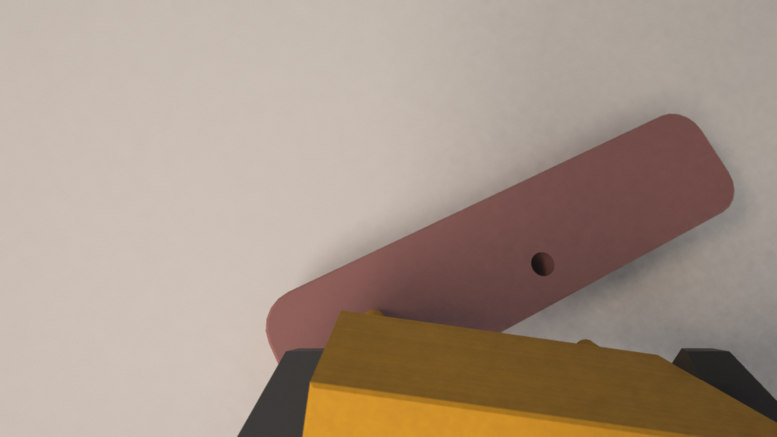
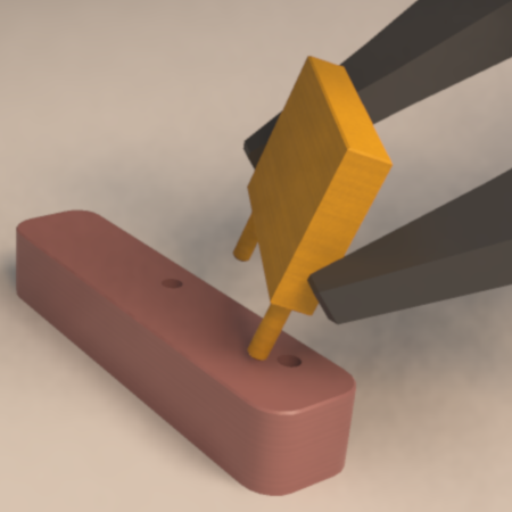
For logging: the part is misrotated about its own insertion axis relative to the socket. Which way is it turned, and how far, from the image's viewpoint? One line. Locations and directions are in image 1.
clockwise 34 degrees
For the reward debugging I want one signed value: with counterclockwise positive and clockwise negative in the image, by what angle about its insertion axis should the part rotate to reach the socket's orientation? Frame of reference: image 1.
34°
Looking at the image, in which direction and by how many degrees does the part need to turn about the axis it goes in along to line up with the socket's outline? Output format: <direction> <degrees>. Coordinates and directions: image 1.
counterclockwise 34
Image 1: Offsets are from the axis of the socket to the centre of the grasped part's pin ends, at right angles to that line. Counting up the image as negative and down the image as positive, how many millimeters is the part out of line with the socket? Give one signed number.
+6 mm
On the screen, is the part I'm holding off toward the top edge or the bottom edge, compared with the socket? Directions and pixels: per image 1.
bottom
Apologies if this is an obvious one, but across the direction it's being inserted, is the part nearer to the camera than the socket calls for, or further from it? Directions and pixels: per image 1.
further
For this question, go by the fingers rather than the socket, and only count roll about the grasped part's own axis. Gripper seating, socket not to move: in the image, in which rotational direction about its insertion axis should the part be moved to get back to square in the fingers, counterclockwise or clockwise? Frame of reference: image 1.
Counterclockwise
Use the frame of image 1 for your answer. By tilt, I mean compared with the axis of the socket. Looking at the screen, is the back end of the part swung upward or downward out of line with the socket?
downward
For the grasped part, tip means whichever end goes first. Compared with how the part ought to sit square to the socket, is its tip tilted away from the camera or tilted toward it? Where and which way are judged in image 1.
Away from the camera
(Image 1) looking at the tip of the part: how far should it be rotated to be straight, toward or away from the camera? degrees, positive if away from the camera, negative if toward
-11°
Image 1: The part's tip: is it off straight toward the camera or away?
Away, by 11°.
